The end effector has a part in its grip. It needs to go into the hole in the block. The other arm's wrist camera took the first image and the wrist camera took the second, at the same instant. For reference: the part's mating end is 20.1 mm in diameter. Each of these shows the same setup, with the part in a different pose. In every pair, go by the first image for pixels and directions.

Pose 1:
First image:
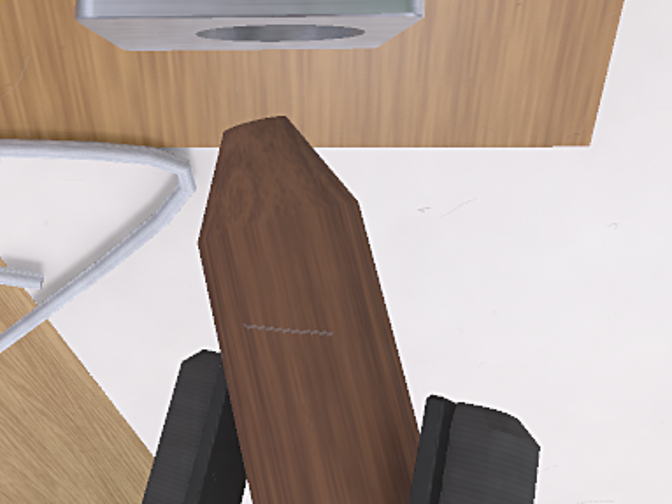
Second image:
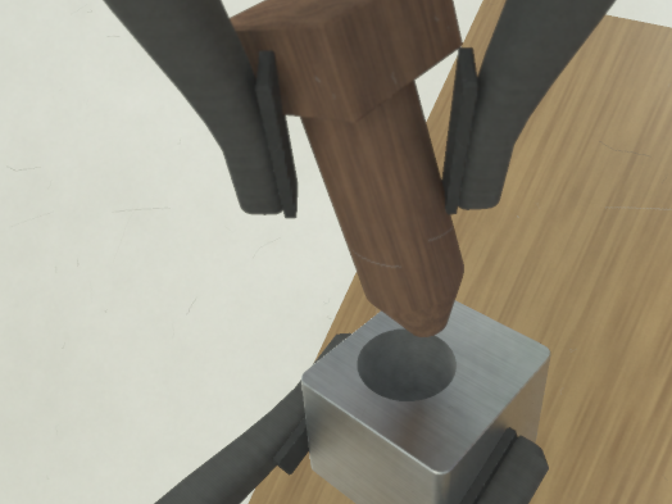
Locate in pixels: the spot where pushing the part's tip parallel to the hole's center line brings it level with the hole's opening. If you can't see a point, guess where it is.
[254, 36]

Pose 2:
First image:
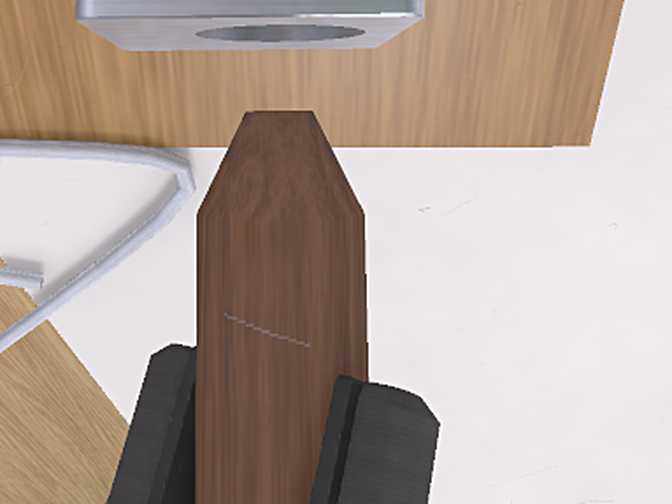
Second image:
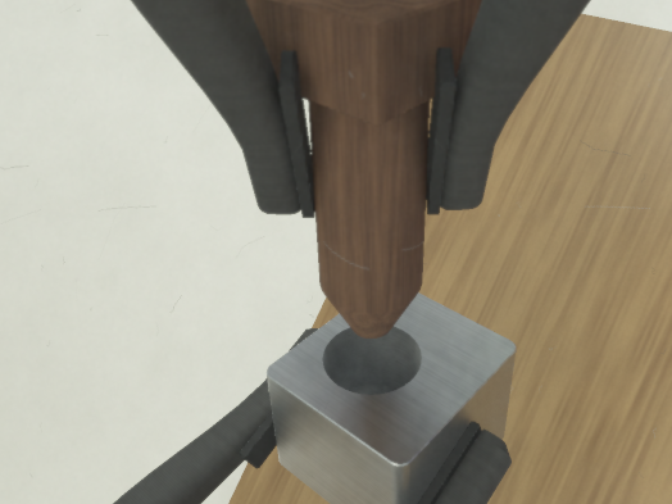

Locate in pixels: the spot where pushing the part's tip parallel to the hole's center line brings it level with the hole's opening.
[278, 33]

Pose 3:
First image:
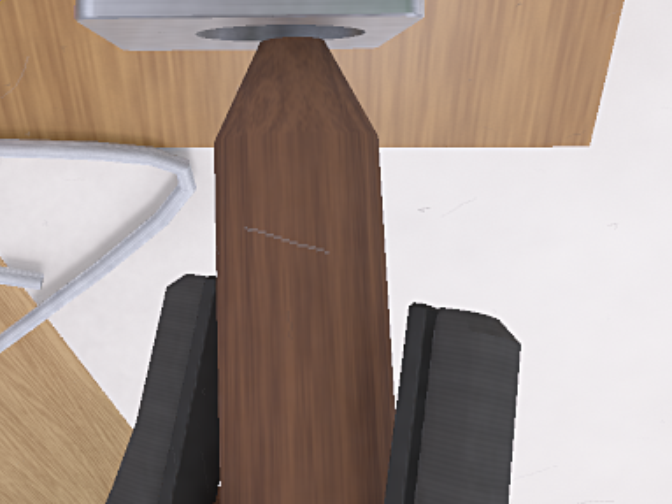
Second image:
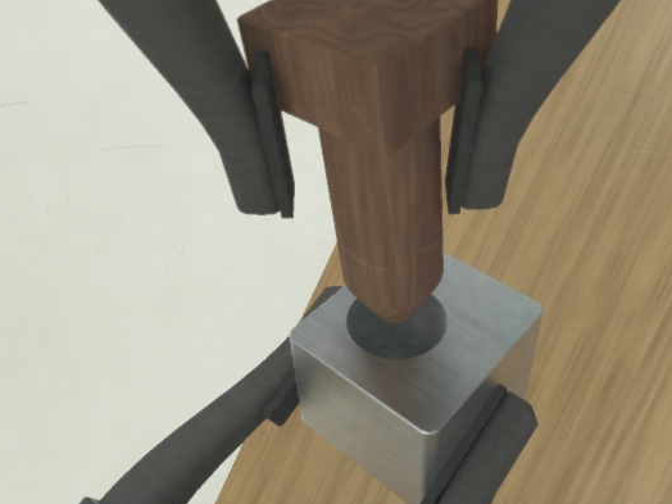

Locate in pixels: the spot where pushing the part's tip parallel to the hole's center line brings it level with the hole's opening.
[291, 35]

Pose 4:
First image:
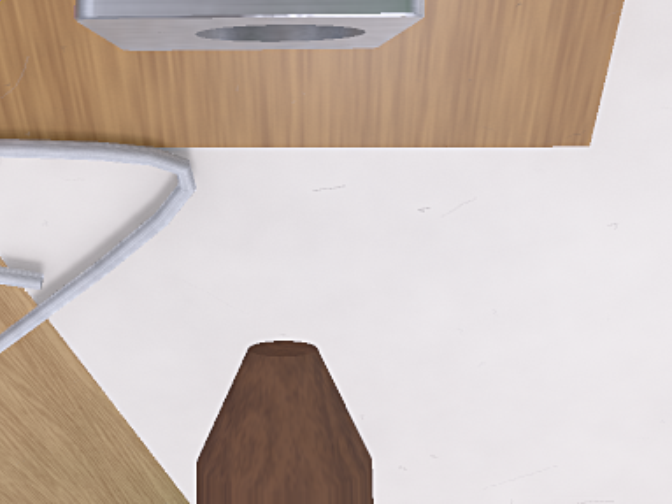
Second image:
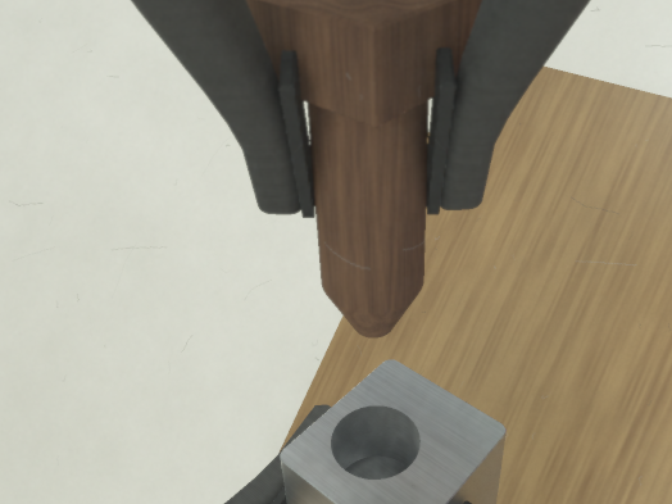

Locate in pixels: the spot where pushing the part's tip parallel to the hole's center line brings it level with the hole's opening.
[278, 34]
